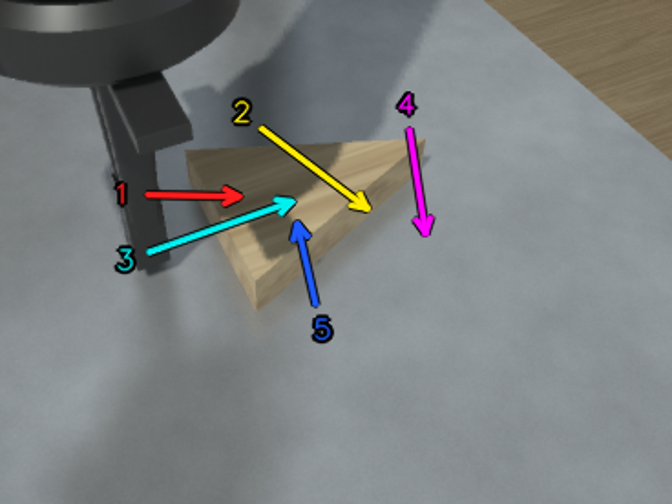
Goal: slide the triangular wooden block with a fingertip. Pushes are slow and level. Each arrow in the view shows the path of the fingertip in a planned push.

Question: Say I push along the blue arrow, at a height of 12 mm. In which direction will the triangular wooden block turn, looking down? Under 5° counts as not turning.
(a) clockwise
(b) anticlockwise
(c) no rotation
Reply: a
